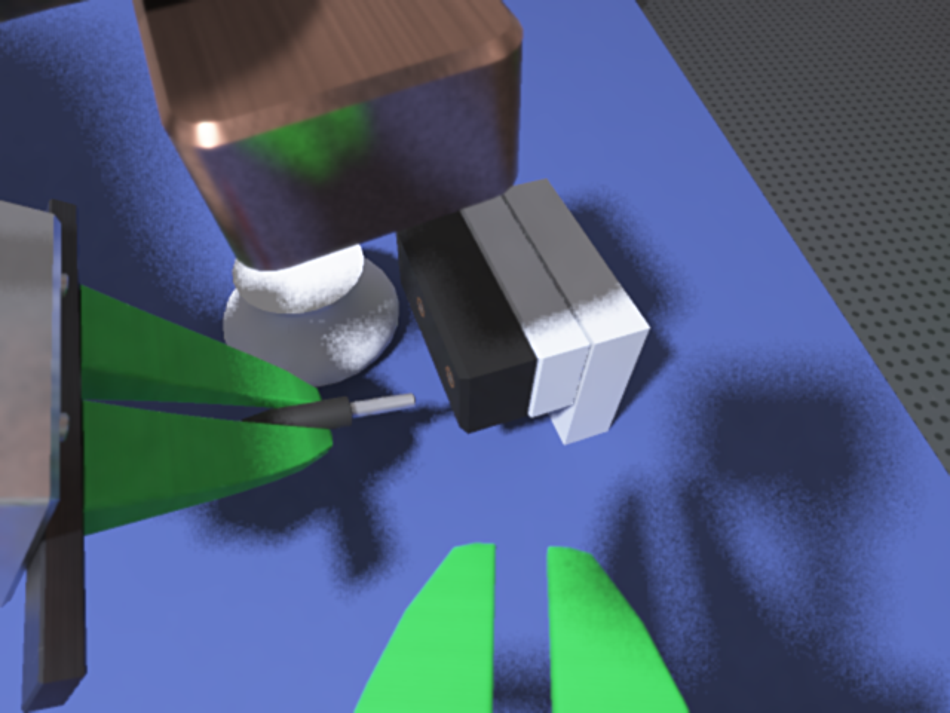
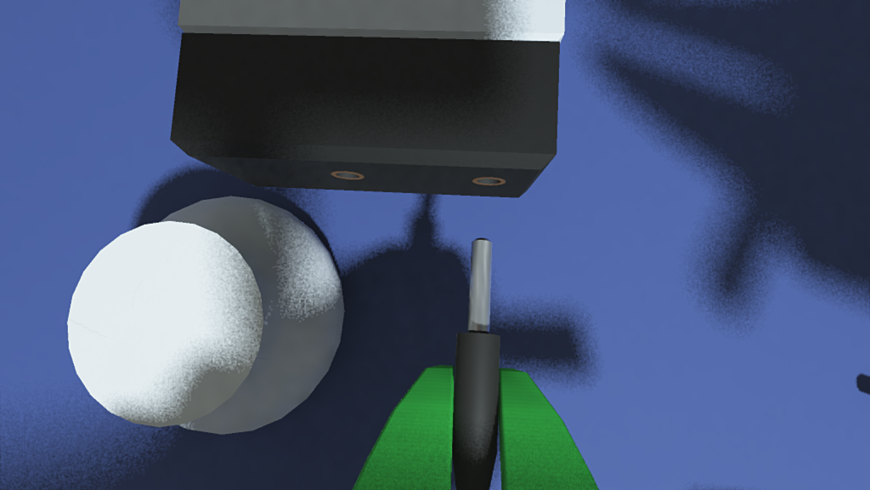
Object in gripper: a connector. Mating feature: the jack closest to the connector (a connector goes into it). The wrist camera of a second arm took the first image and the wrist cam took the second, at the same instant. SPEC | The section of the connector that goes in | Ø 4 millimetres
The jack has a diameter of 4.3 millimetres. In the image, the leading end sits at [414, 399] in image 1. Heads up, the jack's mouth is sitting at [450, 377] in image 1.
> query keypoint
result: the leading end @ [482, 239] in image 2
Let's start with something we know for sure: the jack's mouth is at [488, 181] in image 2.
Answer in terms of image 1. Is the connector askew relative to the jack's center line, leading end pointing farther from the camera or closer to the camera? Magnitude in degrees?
Farther, 9 degrees
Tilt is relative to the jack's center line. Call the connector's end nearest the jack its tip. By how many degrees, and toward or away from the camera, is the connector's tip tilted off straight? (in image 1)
9 degrees, away from the camera.
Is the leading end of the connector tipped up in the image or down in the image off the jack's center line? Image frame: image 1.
Down
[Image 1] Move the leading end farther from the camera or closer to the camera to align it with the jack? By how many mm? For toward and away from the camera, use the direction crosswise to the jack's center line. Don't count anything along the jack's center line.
Closer, 5.7 mm
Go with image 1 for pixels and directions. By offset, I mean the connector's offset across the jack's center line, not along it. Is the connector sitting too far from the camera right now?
Yes
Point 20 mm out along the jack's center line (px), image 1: [376, 398]
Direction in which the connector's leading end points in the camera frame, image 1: [0.92, -0.14, 0.36]
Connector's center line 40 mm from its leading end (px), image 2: [473, 468]
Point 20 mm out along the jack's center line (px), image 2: [483, 292]
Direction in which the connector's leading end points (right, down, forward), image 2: [0.07, -0.96, 0.28]
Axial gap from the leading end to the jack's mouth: 10.1 mm
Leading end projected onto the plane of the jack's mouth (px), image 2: [484, 188]
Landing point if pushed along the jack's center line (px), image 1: [449, 389]
